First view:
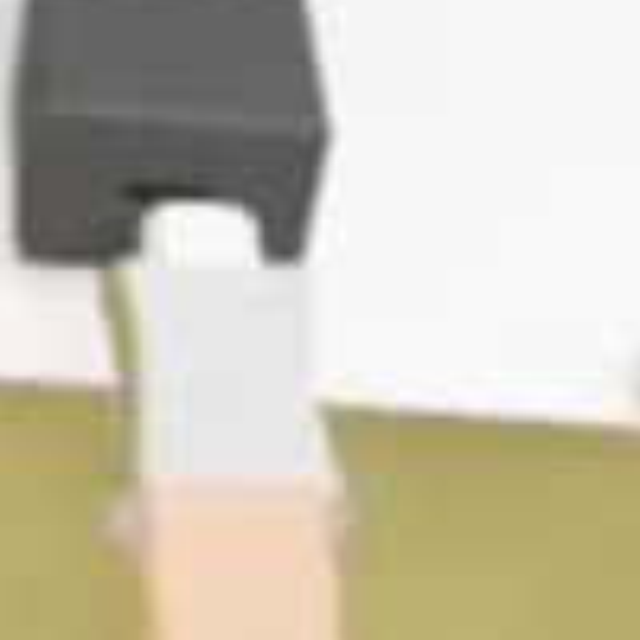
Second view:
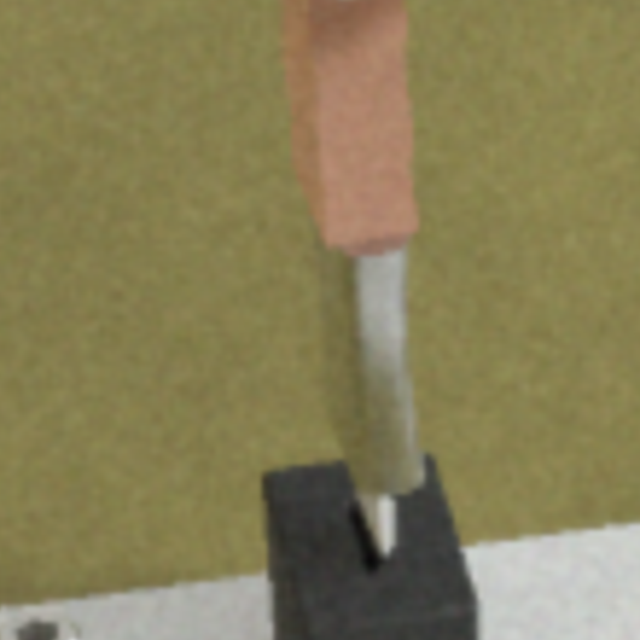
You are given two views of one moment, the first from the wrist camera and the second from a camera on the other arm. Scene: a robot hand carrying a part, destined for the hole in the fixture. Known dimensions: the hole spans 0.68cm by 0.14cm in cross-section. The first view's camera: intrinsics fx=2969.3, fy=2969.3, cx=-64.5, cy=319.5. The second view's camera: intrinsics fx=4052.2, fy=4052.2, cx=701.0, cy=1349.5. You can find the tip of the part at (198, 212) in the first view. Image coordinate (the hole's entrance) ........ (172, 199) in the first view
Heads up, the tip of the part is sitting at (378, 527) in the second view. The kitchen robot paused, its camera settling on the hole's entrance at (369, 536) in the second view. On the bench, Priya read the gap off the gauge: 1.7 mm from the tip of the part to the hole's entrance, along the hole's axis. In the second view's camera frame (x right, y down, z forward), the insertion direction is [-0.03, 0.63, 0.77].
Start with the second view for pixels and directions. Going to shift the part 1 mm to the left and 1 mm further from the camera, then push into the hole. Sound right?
Not yet. Turn the part 4 degrees clockwise, as seen from its back end. Then make that move, and slide it straight in.
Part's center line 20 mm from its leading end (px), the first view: (221, 442)
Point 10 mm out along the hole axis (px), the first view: (183, 305)
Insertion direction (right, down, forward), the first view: [0.00, -0.62, 0.78]
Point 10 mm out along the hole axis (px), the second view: (363, 415)
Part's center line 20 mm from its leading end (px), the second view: (360, 276)
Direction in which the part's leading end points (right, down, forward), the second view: [0.00, 0.64, 0.77]
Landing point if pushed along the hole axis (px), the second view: (379, 548)
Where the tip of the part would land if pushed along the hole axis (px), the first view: (196, 195)
